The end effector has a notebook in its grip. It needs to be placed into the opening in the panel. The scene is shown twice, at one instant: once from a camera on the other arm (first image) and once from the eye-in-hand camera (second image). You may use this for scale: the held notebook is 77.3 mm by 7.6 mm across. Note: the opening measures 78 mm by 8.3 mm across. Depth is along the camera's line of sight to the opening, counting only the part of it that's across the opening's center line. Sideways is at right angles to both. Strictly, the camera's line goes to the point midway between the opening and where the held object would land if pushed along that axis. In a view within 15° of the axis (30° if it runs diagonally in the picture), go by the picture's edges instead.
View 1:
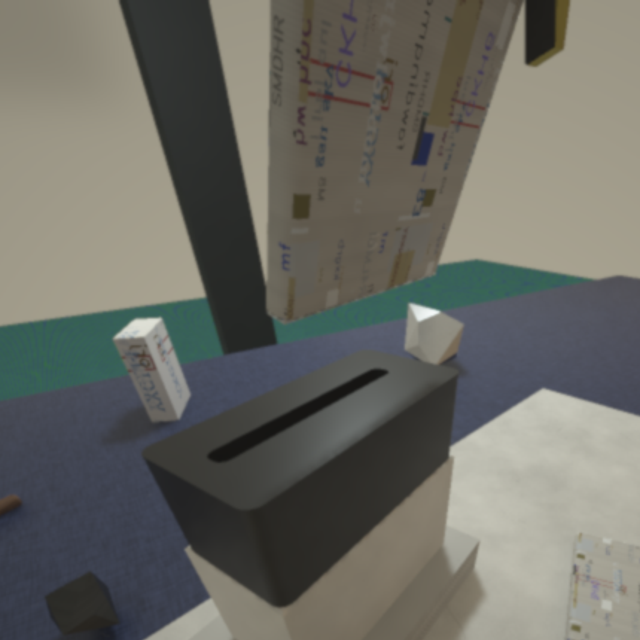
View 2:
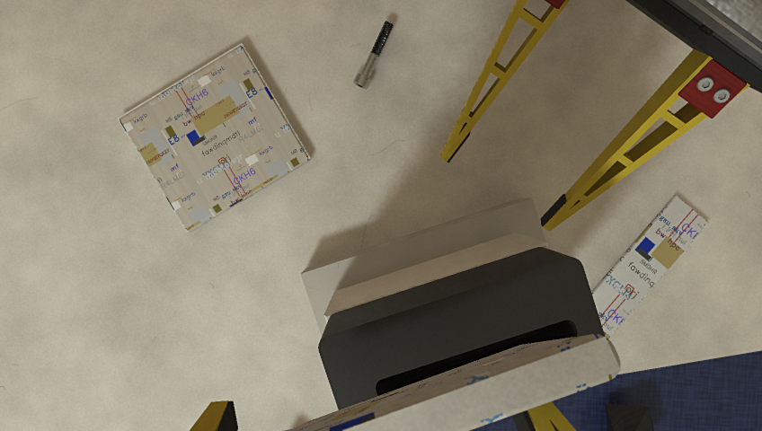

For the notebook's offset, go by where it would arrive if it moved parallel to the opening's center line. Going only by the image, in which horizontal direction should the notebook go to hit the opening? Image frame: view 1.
Leftward
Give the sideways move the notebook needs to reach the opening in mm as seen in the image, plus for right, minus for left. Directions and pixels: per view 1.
-20 mm
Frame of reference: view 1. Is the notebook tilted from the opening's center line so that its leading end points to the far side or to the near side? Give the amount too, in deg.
far side, 12 degrees
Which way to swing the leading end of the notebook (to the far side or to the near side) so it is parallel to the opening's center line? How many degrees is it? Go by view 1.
near side, 12 degrees
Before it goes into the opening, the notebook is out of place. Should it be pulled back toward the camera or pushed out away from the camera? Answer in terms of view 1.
Pulled back
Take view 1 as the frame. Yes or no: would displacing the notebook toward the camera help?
Yes
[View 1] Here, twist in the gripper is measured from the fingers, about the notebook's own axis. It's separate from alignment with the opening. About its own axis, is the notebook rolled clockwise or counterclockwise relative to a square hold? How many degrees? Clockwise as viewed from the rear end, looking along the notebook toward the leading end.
counterclockwise, 15 degrees
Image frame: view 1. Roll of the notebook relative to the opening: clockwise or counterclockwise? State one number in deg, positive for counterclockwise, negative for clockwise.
2
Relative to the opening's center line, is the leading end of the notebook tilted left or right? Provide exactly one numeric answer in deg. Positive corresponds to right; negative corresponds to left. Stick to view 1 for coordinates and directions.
-15
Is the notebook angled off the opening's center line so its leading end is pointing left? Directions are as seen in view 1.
yes
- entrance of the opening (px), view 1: (313, 406)
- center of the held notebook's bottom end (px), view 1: (366, 290)
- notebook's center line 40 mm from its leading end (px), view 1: (406, 93)
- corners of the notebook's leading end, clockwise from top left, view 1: (267, 312), (420, 267), (433, 275), (284, 324)
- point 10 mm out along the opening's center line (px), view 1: (308, 375)
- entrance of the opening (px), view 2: (476, 360)
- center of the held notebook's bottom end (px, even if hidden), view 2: (418, 394)
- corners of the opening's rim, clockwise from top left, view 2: (374, 381), (571, 317), (578, 338), (381, 402)
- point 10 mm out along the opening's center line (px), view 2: (481, 369)
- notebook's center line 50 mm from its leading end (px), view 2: (407, 411)
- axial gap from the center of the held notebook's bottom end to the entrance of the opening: 29 mm
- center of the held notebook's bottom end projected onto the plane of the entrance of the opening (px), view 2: (412, 364)
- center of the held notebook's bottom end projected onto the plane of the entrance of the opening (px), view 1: (370, 386)
